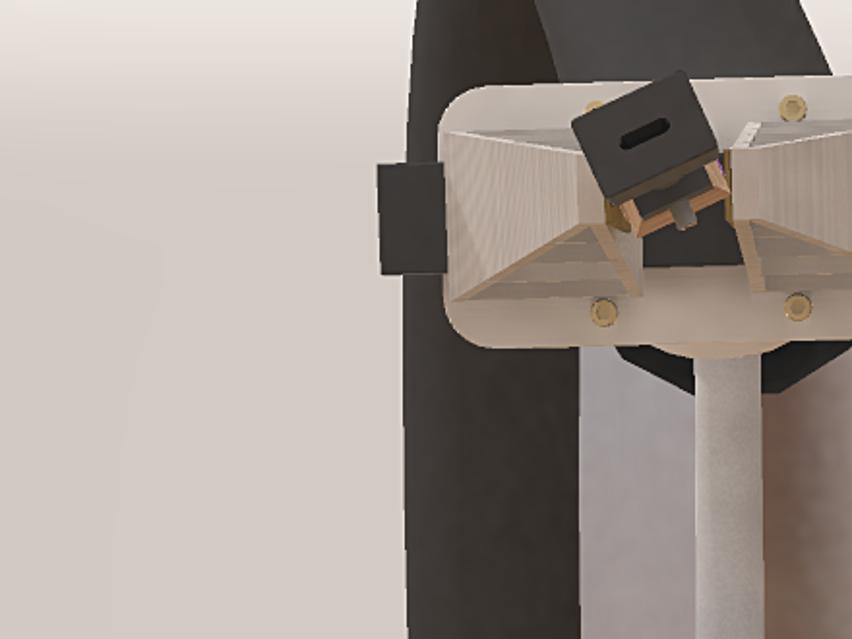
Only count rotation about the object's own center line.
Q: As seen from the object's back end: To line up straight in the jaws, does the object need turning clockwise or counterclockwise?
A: counterclockwise
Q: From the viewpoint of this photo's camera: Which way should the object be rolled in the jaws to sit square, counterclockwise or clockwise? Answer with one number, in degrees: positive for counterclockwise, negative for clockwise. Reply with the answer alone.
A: -23.2
